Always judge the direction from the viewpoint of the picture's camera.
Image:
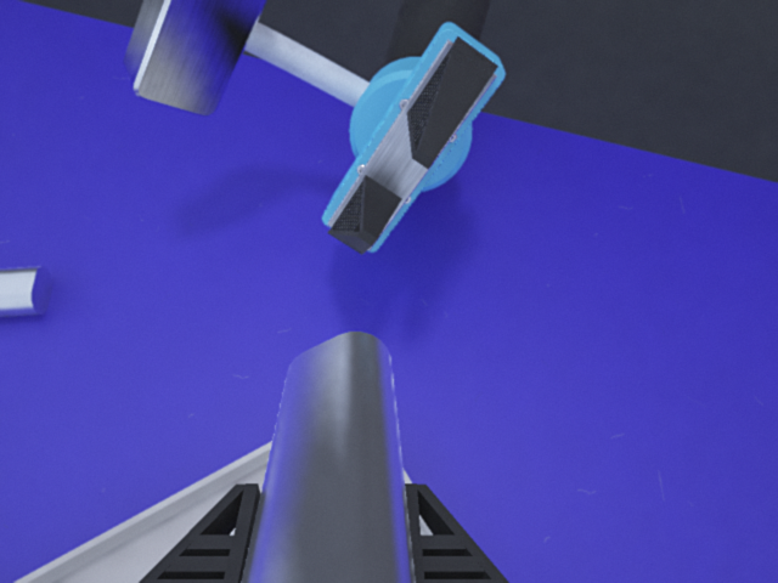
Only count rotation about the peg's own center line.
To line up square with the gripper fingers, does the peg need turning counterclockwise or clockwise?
Clockwise
